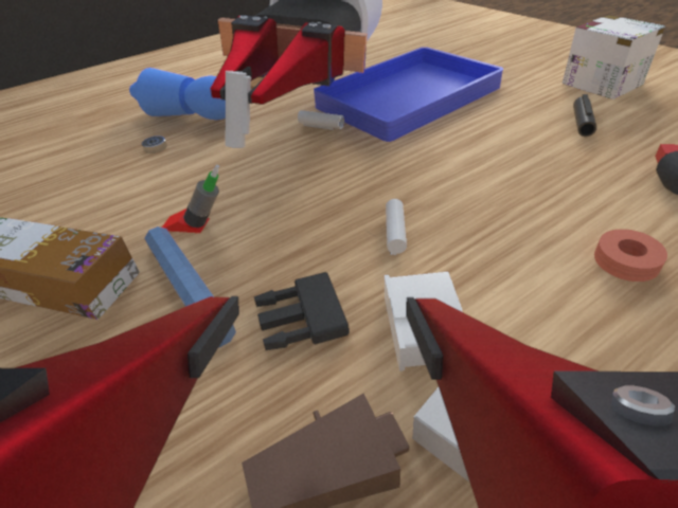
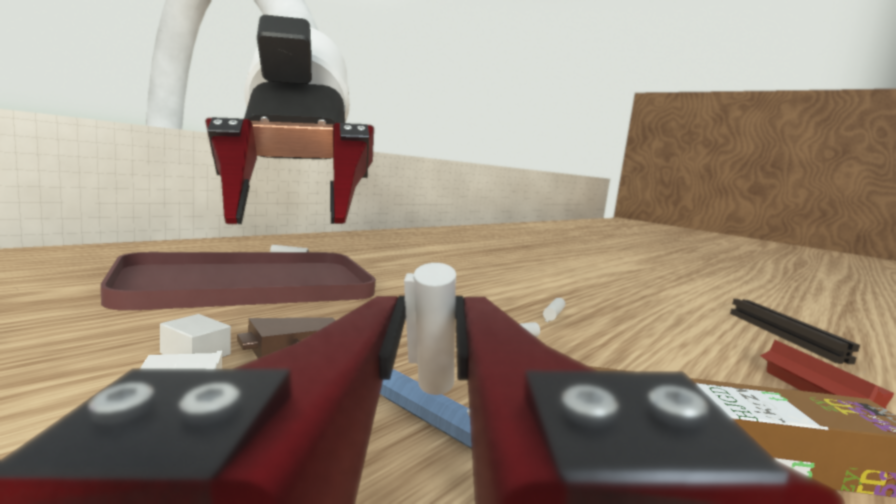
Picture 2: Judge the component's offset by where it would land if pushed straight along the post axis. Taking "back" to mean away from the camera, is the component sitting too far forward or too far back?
too far forward
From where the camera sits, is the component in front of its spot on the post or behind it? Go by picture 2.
in front
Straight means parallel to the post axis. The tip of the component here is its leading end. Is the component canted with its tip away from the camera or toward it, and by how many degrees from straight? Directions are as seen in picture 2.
Tip away from the camera, 26°
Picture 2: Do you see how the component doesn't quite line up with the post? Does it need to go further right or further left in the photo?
It needs to go further right.
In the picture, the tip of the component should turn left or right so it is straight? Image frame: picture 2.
right
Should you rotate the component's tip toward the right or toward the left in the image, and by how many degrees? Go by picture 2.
Toward the right, 21°
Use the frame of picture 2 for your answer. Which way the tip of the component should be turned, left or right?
It should be turned to the right.
